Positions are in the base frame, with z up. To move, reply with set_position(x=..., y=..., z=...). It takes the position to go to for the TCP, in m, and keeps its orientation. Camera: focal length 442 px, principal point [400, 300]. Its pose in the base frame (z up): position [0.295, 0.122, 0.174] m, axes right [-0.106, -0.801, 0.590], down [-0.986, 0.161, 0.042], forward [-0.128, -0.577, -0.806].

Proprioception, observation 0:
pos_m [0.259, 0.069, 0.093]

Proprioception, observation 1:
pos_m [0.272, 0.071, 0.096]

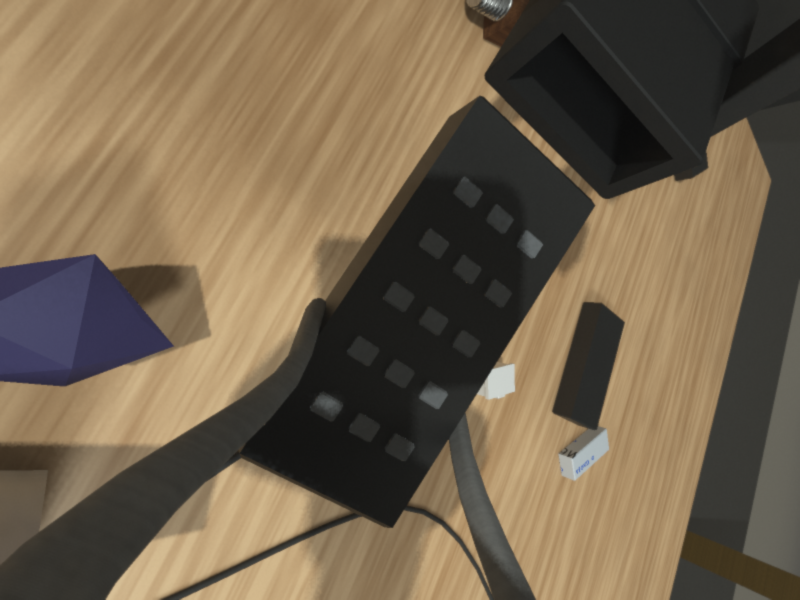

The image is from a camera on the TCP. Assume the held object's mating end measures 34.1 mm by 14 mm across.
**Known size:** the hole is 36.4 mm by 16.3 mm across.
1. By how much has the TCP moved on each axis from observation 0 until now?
[0.013, 0.002, 0.003]
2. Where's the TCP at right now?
[0.272, 0.071, 0.096]
